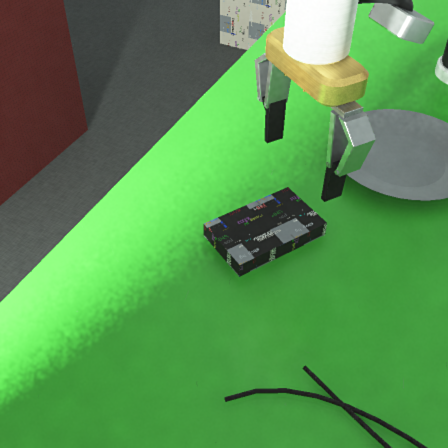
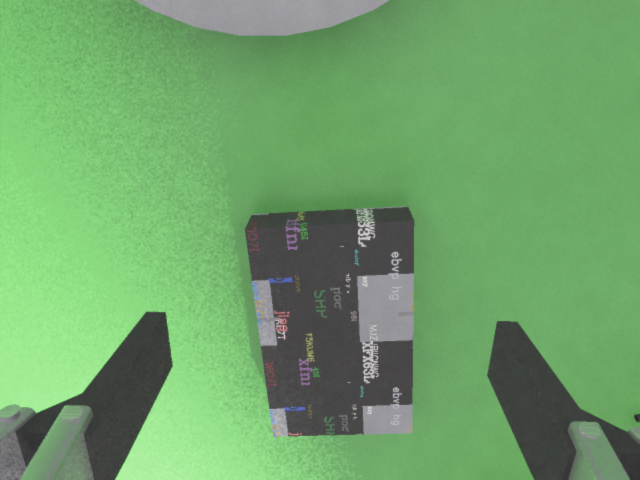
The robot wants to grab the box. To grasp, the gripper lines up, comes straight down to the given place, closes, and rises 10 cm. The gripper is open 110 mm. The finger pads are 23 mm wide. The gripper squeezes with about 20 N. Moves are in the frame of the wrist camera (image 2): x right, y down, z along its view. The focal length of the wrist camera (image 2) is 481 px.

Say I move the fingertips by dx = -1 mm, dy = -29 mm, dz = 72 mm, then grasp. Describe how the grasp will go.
It's held firmly, and lifts cleanly.

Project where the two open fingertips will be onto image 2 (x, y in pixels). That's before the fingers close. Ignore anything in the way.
(213, 250) and (437, 255)

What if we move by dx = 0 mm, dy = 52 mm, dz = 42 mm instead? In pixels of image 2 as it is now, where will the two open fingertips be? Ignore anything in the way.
(199, 439) and (456, 448)

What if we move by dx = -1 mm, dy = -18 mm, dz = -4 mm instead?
(163, 288) and (494, 297)

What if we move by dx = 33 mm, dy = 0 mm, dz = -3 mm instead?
(264, 341) and (593, 351)

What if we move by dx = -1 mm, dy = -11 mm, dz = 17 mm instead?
(180, 301) and (472, 308)

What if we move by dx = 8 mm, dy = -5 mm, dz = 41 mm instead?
(217, 307) and (476, 314)

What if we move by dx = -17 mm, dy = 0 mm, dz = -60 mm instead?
(6, 397) and (513, 413)

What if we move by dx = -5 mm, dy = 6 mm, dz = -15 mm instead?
(137, 369) and (492, 380)
